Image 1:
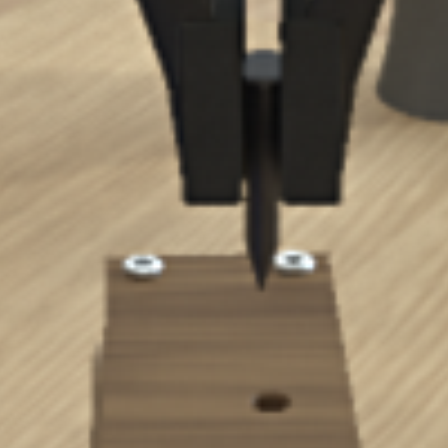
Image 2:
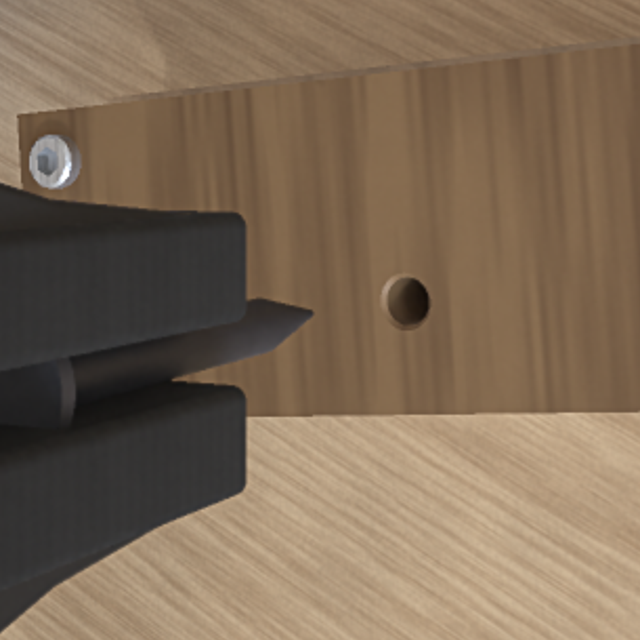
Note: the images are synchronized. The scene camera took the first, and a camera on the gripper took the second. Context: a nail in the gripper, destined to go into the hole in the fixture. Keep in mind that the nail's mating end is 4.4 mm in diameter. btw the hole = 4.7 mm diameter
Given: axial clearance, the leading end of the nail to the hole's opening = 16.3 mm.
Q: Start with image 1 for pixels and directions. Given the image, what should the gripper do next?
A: Shift the nail 1.0 mm right and 0.8 mm toward the camera. Then slide it straight in.
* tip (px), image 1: [261, 289]
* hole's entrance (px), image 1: [270, 402]
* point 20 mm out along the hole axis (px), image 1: [269, 266]
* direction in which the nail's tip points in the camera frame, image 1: [0.05, 0.90, 0.42]
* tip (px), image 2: [310, 313]
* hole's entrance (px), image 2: [405, 301]
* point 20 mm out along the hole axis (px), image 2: [275, 332]
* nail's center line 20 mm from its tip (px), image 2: [136, 356]
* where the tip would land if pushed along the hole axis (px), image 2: [412, 291]
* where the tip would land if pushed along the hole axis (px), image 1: [262, 399]

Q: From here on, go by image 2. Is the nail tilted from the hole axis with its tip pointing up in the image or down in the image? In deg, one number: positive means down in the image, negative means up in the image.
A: -1
